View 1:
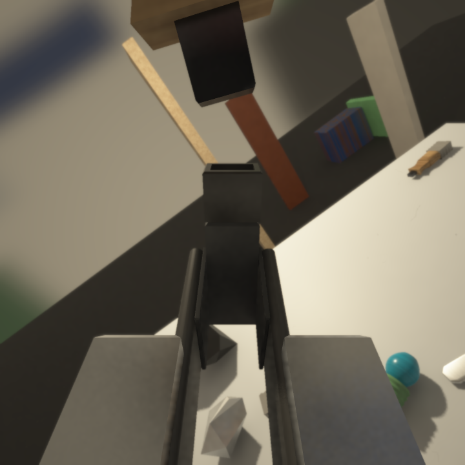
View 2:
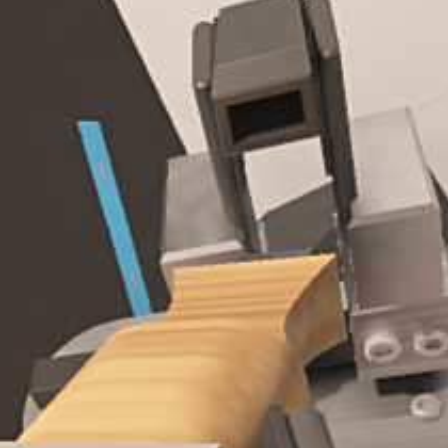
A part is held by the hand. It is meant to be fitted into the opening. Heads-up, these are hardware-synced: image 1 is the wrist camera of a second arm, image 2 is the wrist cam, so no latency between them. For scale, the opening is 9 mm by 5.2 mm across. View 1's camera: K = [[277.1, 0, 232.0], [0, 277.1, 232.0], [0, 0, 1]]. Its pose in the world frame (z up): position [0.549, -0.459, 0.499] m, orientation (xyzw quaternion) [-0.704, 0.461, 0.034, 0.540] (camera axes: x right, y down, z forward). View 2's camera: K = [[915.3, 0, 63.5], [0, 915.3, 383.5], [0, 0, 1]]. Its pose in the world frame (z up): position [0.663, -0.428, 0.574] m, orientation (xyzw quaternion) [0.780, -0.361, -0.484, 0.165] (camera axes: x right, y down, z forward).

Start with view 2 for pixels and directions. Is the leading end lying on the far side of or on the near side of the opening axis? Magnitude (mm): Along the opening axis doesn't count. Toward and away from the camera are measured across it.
13.8 mm to the far side

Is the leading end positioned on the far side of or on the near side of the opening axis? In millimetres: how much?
13.8 mm to the far side

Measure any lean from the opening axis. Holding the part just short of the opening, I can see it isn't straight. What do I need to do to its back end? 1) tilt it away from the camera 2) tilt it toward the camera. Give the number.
1

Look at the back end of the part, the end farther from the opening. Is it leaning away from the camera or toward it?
Toward it

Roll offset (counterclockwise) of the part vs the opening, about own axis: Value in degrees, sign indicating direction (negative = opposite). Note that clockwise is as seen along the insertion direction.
0.9
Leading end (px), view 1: (226, 98)
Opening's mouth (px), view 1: (232, 167)
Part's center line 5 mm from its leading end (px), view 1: (217, 59)
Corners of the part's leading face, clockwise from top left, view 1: (198, 103), (254, 87), (252, 92), (201, 107)
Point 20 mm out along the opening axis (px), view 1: (232, 54)
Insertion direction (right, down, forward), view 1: [0.00, 0.89, 0.45]
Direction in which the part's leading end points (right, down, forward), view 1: [0.25, 0.92, 0.29]
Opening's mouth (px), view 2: (266, 117)
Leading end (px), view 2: (280, 269)
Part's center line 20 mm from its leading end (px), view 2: (231, 343)
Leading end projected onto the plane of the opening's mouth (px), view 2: (277, 219)
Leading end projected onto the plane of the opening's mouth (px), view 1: (227, 186)
